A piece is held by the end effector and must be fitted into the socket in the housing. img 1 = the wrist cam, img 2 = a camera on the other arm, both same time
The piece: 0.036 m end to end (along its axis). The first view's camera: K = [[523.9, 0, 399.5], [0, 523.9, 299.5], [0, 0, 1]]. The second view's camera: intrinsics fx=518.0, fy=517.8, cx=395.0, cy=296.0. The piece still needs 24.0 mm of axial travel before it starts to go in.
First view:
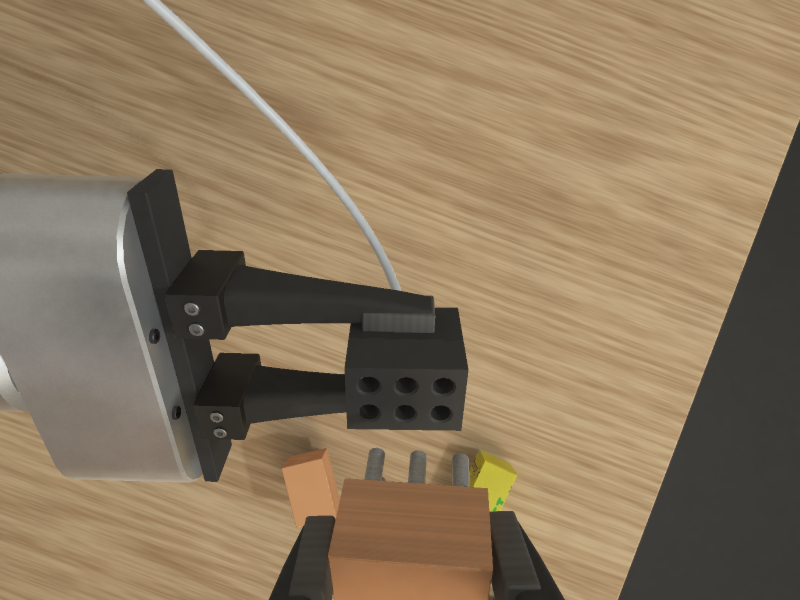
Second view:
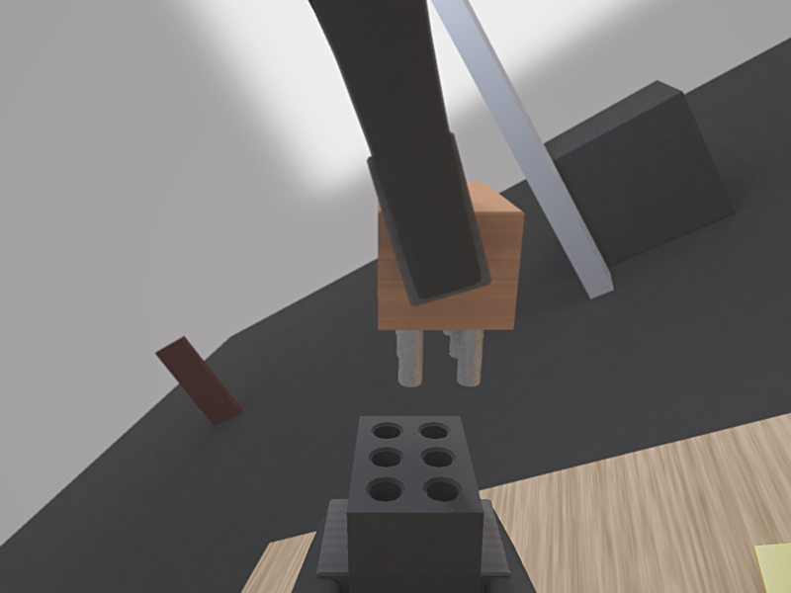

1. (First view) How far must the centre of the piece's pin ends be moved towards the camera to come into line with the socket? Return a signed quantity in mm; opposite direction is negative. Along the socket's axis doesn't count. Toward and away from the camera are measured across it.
5.0

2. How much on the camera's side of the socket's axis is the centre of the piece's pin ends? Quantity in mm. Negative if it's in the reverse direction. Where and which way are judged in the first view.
-5.0

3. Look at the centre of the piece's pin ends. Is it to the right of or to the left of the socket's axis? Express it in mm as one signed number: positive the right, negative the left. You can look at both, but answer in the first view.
3.4

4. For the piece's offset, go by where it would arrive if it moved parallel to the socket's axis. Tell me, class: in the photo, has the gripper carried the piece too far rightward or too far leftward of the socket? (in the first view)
It has carried it too far rightward.

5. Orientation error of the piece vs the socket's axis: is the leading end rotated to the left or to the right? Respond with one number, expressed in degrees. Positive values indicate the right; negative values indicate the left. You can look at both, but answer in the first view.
5.1

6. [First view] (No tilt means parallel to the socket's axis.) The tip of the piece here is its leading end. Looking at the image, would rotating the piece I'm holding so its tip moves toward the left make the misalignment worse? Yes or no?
No

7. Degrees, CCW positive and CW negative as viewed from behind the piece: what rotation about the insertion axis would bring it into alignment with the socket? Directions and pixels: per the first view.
-1.6°

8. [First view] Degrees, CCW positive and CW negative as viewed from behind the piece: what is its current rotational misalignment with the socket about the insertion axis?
1.6°

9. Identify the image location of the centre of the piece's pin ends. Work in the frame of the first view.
(418, 469)

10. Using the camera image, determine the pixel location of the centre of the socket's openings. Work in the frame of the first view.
(405, 400)

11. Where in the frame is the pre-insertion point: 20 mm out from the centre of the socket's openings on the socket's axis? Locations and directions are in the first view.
(406, 447)

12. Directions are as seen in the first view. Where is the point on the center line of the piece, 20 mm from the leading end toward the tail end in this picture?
(413, 531)

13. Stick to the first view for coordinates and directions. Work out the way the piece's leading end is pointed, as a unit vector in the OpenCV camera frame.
[0.09, -0.54, 0.84]

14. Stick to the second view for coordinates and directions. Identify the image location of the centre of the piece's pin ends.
(433, 354)

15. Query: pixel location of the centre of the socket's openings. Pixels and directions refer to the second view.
(412, 456)

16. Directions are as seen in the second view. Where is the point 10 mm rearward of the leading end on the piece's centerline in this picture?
(435, 313)

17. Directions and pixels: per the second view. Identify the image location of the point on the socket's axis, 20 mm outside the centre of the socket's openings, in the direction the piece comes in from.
(413, 377)

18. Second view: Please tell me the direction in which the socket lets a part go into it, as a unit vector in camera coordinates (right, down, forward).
[0.00, 0.96, 0.26]

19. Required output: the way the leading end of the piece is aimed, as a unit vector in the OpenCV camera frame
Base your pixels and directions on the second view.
[-0.01, 0.94, 0.35]

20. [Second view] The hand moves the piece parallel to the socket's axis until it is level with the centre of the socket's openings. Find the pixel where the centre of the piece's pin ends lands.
(431, 448)

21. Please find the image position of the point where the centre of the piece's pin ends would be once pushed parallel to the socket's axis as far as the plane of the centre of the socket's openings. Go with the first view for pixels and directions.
(416, 411)
